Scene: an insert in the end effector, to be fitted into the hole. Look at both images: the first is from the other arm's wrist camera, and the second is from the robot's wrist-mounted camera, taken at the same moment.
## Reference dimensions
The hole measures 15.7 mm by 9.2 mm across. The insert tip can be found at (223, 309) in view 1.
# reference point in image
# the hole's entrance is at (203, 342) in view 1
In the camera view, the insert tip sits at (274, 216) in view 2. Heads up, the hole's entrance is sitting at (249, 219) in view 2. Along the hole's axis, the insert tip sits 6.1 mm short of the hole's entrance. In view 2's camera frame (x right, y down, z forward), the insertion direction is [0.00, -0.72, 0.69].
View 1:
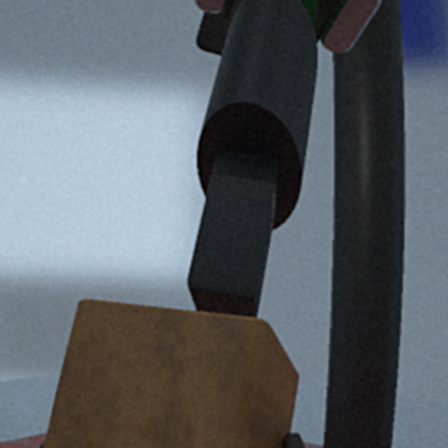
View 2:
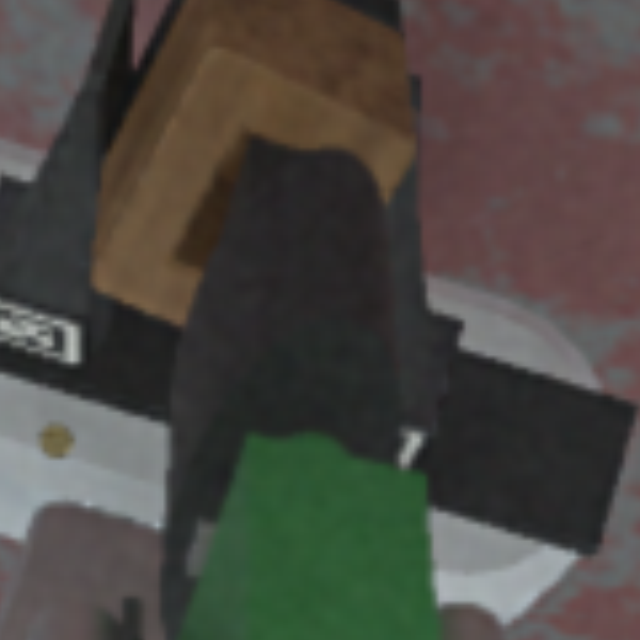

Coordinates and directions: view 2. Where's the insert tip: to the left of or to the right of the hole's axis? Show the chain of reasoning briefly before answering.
Tip at (274, 216), hole at (249, 219)
Gap along the axis ≈ 6.1 mm
Pushed straight in, it lands at (274, 182)
Its miss has a component of 25.2 px to the right
Scale that way ≈ 10.33 px/mm
Offset = 25.2 / 10.33 = 2.4 mm
So: right
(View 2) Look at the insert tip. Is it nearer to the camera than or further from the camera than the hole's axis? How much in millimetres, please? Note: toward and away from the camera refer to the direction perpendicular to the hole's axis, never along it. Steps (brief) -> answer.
View 2: tip at (274, 216), hole at (249, 219)
View 1: tip at (223, 309), hole at (203, 342)
Let g be the gap along the axis, d the offset away from view 2's camera, and s the offset to the right in view 2
s ≈ 2.4 mm
In view 2 it looks -0.3 mm out along the axis: 0.51 g + 0.86 d - 0.01 s = -0.3
In view 1 it looks 5.1 mm out along the axis: 0.98 g + 0.2 d - 0.03 s = 5.1
Solving: g = 6.1 mm, d = -3.9 mm
So: nearer, 3.9 mm
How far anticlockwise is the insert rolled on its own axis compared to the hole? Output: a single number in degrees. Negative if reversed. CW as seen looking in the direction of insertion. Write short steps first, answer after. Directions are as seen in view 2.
Across its tip, its midline runs from (230, 205) to (318, 227)
Matched to the hole, that would run from (233, 197) to (314, 235)
So it's rolled about 11° anticlockwise
So: +11
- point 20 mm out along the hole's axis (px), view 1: (231, 205)
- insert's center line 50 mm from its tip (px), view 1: (275, 48)
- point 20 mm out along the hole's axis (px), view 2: (247, 336)
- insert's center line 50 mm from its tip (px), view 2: (276, 566)
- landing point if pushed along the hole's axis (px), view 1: (215, 351)
